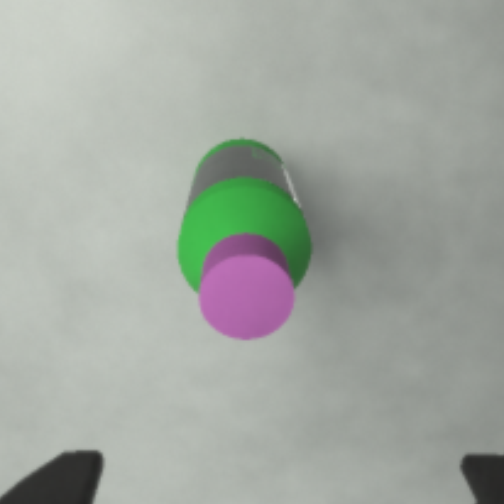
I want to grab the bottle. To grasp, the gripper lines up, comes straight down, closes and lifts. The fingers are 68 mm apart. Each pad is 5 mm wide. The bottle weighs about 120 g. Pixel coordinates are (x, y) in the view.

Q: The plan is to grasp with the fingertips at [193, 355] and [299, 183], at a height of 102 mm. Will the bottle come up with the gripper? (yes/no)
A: yes
